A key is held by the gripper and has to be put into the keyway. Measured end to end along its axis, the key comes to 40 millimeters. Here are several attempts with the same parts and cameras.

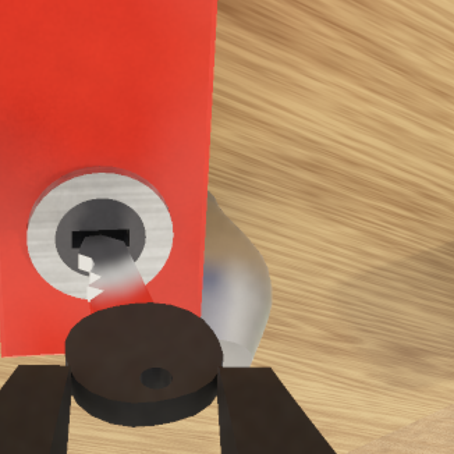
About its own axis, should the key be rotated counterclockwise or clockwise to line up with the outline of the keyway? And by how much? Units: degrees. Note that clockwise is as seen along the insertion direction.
Clockwise, 1°
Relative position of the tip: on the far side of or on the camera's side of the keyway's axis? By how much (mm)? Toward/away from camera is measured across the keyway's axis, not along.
Far side, 0.4 mm
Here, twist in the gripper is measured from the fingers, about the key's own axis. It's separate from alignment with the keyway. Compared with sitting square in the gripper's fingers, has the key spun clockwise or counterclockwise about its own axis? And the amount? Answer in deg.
0°

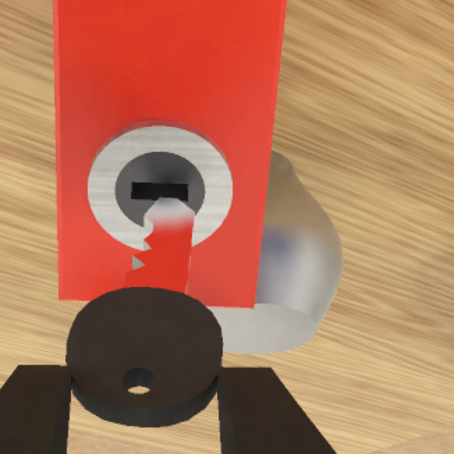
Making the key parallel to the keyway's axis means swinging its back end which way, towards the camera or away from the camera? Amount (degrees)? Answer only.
Towards, 9°
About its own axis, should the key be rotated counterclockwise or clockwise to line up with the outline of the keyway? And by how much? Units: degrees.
Clockwise, 1°
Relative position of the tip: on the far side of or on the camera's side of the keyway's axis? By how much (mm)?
0.0 mm
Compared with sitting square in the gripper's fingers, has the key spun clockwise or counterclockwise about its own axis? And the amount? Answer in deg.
Counterclockwise, 1°

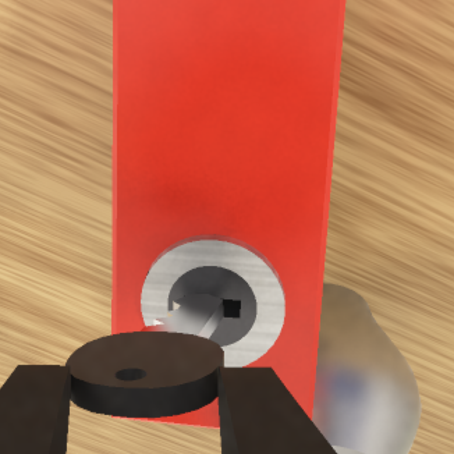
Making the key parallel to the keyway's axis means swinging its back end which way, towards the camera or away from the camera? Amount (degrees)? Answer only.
Away, 8°
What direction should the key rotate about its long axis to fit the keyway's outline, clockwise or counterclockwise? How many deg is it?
Clockwise, 6°
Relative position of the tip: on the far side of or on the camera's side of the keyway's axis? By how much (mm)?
Camera's side, 0.9 mm
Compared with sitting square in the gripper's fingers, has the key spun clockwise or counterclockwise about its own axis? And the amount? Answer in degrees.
Counterclockwise, 3°

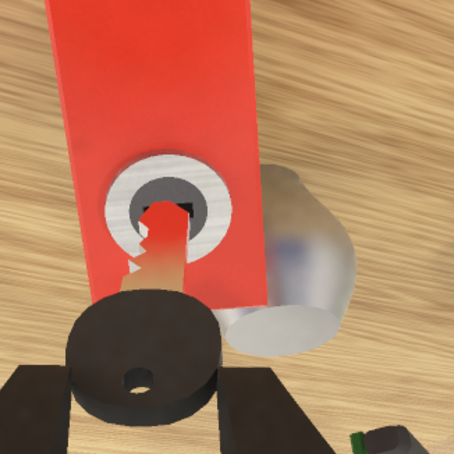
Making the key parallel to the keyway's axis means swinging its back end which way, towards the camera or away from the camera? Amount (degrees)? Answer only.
Towards, 10°
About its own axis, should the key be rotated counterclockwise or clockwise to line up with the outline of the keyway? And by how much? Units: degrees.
Counterclockwise, 1°
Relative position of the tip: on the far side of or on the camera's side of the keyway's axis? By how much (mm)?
Camera's side, 11.8 mm
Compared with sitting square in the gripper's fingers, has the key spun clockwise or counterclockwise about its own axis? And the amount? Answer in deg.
Counterclockwise, 5°

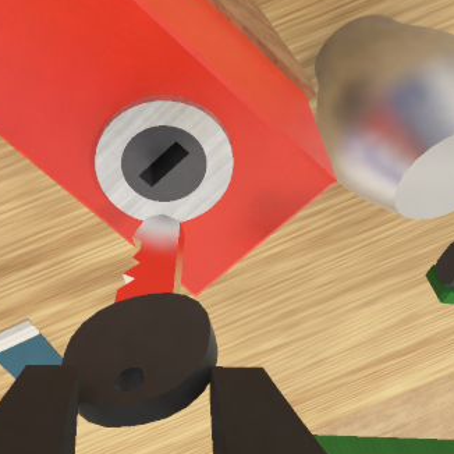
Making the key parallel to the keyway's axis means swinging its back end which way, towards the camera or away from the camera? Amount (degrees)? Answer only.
Towards, 4°
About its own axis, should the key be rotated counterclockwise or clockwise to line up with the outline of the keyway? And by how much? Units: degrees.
Counterclockwise, 29°
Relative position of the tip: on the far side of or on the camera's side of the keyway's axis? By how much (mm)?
Far side, 4.4 mm
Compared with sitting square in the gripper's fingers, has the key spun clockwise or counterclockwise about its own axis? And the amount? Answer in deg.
Counterclockwise, 18°

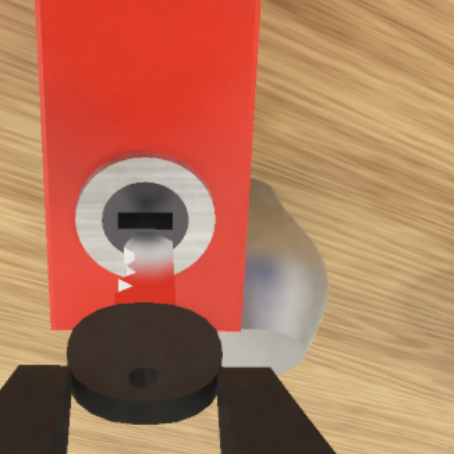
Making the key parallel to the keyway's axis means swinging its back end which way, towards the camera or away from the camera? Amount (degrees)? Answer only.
0°
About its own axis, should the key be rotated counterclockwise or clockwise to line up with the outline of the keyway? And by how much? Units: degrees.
0°
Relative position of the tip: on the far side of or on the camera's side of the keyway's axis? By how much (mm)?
0.0 mm
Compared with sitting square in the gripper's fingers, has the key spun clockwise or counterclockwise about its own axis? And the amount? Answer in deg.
0°

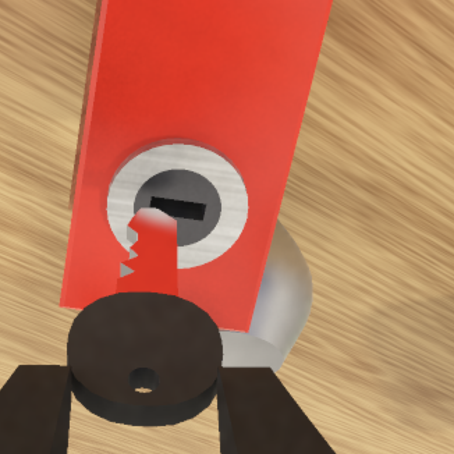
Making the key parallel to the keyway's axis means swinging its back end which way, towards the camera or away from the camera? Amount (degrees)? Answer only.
Towards, 7°
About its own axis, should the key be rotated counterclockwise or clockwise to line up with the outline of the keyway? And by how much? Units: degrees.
Clockwise, 7°
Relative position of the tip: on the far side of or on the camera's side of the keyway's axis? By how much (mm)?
Camera's side, 2.1 mm
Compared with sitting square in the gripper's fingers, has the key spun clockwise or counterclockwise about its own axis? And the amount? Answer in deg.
Clockwise, 2°

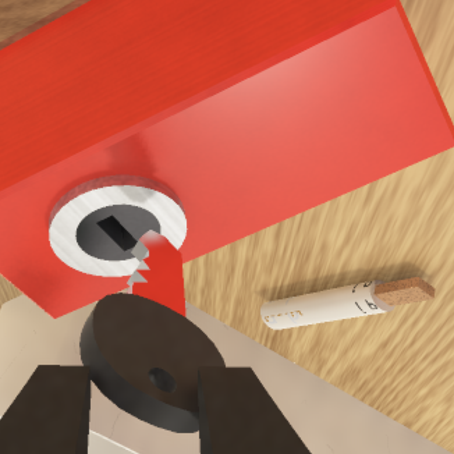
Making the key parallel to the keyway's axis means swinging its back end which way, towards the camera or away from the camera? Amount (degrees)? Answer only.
Away, 20°
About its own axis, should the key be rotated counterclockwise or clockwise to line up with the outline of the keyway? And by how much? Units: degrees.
Clockwise, 31°
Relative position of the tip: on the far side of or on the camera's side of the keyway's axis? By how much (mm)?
Camera's side, 4.5 mm
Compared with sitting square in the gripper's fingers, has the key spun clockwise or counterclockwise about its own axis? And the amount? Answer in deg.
Clockwise, 28°
